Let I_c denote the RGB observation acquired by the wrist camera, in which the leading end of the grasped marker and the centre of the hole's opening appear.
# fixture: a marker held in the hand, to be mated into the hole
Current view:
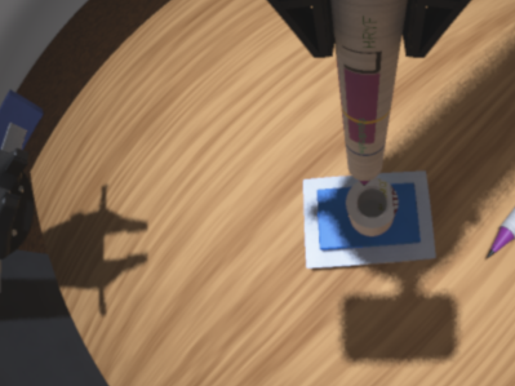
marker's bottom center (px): [364, 184]
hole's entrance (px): [372, 202]
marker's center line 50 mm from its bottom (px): [365, 139]
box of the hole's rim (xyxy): [357, 187, 387, 217]
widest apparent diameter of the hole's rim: 30 px
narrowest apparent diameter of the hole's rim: 29 px

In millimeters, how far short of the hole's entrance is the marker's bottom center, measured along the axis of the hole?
Can't tell exactly when looking along the axis: about 0 to 14 mm. A look from the side would help.
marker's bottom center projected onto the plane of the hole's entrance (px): [364, 187]

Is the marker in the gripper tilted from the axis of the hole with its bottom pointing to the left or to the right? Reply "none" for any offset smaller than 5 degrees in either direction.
none

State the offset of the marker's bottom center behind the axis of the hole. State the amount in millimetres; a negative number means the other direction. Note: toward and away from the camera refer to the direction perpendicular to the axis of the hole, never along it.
9.0

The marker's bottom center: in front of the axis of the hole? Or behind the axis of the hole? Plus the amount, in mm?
behind, 9.0 mm

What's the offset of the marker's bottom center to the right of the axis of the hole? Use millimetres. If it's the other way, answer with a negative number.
-4.2

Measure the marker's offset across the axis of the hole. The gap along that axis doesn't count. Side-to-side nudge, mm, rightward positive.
4.2 mm

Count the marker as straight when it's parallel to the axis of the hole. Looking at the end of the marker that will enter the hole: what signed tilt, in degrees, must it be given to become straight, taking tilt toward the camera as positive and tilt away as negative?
-3°

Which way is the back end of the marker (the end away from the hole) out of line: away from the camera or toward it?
Away from the camera
